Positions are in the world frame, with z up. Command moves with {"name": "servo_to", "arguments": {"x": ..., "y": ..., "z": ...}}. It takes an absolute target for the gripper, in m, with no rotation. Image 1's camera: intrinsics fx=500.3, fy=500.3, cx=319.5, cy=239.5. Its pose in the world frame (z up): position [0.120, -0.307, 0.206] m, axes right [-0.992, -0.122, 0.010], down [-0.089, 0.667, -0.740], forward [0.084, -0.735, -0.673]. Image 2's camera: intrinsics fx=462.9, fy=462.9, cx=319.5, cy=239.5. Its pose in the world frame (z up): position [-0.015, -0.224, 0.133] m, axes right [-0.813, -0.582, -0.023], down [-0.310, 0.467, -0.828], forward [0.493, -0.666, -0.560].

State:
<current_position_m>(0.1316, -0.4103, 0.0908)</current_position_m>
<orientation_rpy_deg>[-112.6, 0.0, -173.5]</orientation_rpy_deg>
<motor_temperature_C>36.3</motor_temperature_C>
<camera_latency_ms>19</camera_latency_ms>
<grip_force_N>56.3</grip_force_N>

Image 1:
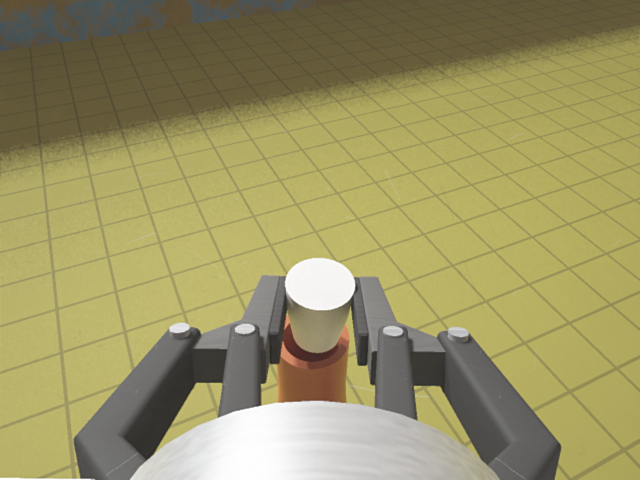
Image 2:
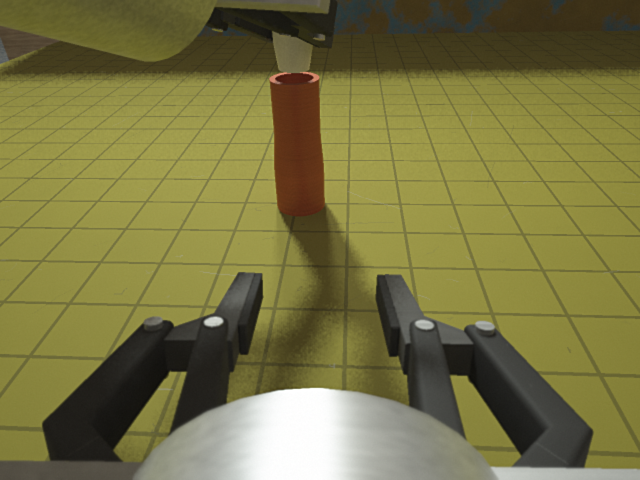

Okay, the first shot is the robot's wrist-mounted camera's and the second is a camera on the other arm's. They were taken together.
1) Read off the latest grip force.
56.3 N
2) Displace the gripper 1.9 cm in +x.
{"name": "servo_to", "arguments": {"x": 0.1506, "y": -0.4103, "z": 0.0908}}
